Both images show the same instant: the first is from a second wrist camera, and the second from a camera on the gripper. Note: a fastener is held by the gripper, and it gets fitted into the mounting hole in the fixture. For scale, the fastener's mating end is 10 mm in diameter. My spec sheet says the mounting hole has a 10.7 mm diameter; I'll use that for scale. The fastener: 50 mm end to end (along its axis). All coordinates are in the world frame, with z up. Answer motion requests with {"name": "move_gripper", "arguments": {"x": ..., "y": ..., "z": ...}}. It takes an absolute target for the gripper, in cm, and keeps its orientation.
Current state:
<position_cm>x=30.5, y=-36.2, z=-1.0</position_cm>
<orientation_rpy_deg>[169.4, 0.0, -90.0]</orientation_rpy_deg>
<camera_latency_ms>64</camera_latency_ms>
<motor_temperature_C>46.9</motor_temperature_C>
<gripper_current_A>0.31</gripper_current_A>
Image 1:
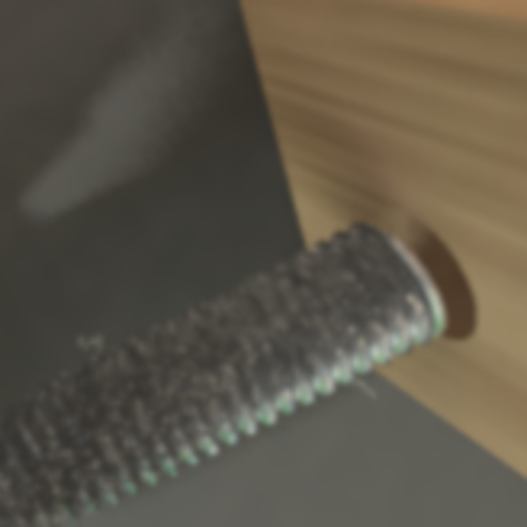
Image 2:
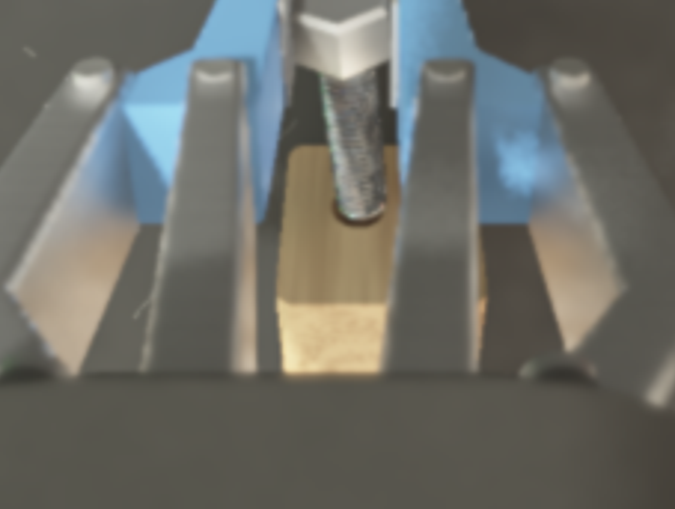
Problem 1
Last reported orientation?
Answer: [169.4, 0.0, -90.0]
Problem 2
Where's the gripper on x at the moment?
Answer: 30.5
